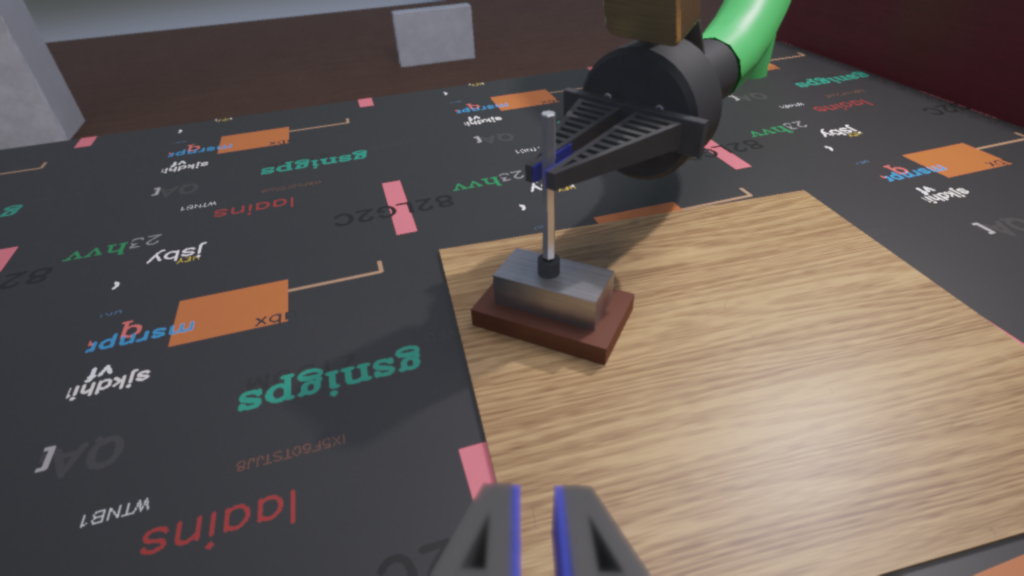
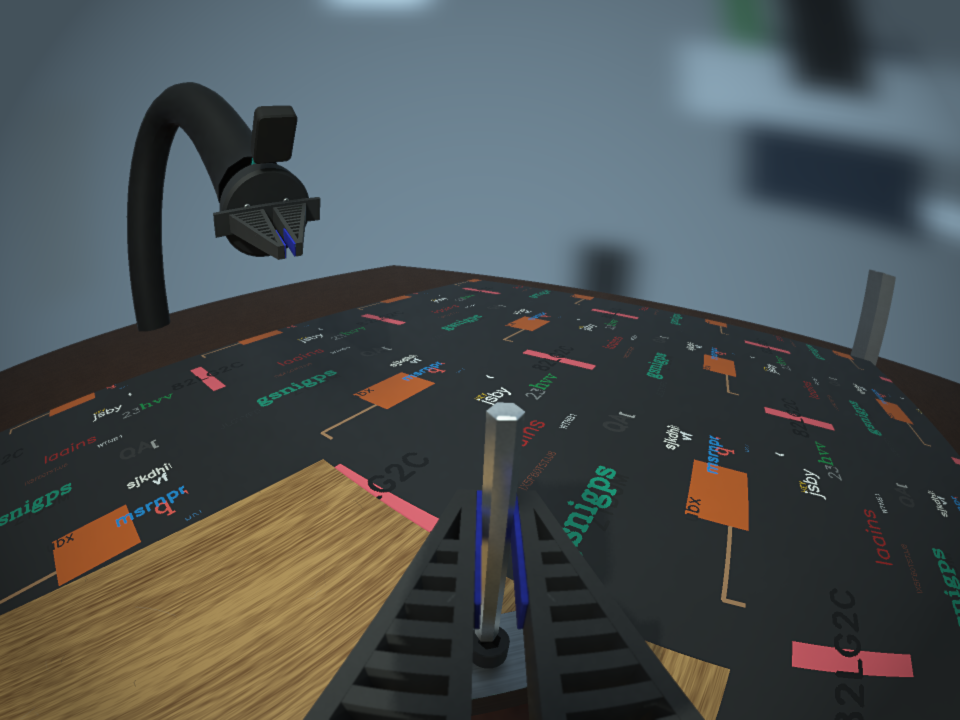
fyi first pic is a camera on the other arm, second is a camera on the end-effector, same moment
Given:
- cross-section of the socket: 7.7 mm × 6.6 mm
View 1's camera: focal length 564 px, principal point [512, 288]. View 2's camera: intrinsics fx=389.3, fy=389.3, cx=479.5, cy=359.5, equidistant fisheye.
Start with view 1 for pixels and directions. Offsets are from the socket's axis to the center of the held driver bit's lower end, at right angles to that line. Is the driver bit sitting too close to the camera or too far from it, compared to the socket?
Too close

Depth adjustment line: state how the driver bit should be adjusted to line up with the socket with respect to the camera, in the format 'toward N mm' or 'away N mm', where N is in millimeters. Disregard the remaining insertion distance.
away 2 mm

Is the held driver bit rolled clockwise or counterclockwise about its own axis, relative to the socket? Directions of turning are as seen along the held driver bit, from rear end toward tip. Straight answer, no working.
Clockwise

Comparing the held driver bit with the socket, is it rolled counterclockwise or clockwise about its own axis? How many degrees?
Clockwise, 14°

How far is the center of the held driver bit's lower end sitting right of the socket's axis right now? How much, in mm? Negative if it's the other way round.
0
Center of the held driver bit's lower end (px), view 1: [548, 256]
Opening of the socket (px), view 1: [548, 258]
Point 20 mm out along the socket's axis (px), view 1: [548, 228]
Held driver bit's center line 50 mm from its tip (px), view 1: [548, 175]
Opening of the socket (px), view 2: [489, 640]
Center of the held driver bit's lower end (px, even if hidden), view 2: [486, 633]
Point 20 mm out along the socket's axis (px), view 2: [492, 609]
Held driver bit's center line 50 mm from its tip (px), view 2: [496, 531]
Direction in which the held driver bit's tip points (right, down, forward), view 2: [-0.03, 0.93, 0.36]
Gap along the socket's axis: 2 mm
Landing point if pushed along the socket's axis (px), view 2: [486, 637]
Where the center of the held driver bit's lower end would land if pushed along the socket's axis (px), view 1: [548, 260]
